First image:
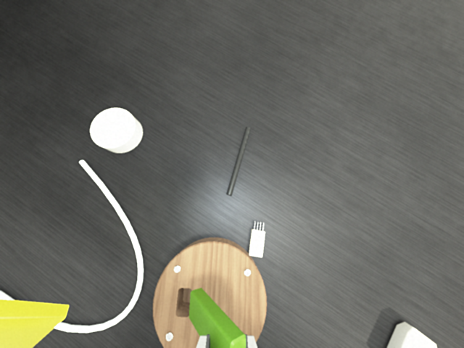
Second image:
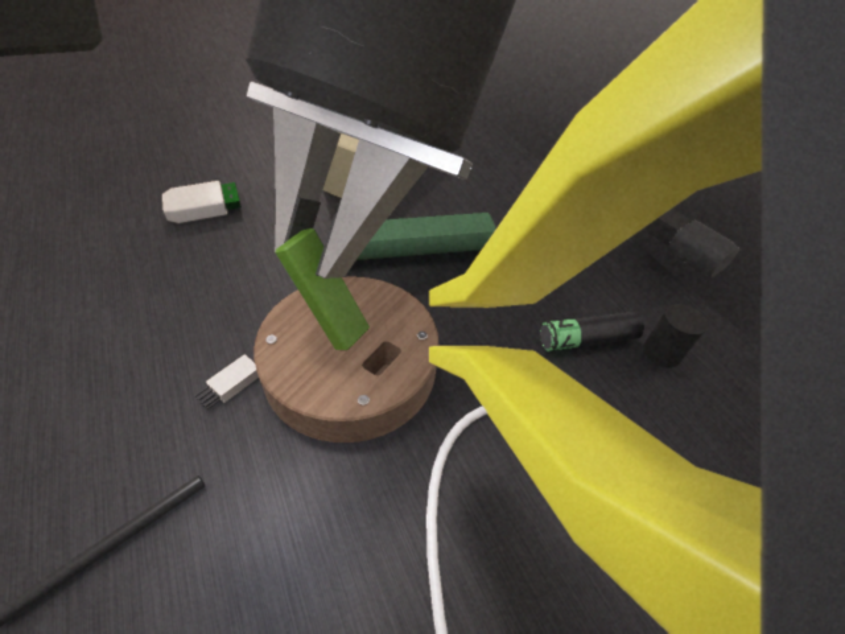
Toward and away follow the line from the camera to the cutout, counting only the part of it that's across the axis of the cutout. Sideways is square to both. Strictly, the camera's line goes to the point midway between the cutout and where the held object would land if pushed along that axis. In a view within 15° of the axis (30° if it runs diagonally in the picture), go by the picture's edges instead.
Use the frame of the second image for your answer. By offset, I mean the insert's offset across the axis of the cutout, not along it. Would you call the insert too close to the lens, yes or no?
No

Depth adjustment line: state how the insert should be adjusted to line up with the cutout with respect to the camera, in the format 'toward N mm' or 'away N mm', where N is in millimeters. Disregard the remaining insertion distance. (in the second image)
toward 2 mm

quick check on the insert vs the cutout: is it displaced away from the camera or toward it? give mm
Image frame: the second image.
away from the camera, 2 mm

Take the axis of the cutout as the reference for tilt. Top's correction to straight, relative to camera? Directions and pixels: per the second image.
24° toward the camera.

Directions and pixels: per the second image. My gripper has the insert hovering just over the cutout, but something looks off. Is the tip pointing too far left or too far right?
Too far right.

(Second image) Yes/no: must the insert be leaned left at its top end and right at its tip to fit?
no

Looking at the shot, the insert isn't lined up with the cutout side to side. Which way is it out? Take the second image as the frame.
Left
